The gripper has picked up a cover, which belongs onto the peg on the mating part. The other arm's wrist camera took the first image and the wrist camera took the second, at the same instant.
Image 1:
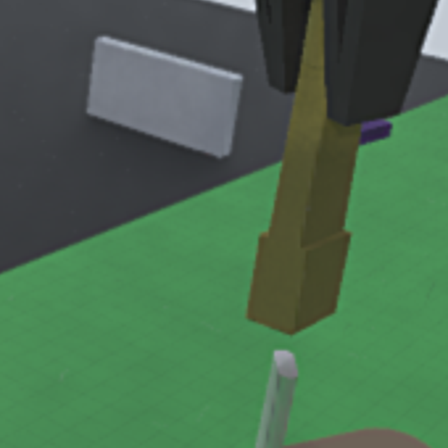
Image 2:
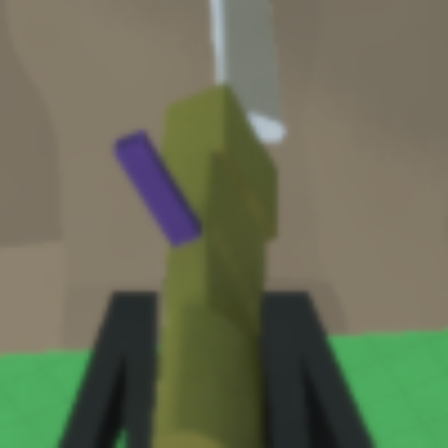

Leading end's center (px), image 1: [290, 316]
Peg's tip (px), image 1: [286, 363]
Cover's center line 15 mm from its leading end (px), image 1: [314, 191]
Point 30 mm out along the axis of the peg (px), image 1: [339, 108]
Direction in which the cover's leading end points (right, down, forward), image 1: [-0.11, 0.93, 0.34]
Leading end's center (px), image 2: [221, 137]
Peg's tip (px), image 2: [251, 123]
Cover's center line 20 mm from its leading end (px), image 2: [215, 279]
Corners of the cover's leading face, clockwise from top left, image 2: [163, 104], [227, 79], [278, 169], [216, 193]
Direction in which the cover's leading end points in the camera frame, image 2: [0.06, -0.52, 0.85]
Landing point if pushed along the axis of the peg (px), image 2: [219, 109]
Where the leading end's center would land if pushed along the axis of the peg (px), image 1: [284, 350]
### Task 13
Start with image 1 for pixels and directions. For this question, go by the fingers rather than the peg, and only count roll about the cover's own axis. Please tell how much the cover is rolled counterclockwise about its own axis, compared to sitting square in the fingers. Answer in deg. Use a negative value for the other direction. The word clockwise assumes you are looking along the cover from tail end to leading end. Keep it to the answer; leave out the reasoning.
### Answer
27
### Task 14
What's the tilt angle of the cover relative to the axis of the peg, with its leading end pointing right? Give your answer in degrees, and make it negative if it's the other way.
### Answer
1
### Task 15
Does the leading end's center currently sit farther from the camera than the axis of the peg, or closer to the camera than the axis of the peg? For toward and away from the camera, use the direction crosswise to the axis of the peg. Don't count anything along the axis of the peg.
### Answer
Farther
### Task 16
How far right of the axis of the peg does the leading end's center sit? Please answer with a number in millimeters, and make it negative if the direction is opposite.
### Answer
-0.5
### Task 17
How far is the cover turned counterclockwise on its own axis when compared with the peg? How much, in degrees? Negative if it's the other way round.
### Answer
-36
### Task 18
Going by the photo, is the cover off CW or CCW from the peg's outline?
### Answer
It's off 36° CW.
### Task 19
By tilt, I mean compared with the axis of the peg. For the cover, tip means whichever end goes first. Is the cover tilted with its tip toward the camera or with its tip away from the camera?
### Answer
It's tilted 3° with its tip toward the camera.
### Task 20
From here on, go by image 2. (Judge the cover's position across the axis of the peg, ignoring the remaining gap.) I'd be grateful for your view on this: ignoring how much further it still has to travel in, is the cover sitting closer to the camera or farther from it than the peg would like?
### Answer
closer
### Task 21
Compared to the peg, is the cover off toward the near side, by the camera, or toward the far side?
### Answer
Toward the near side, 1.8 mm.
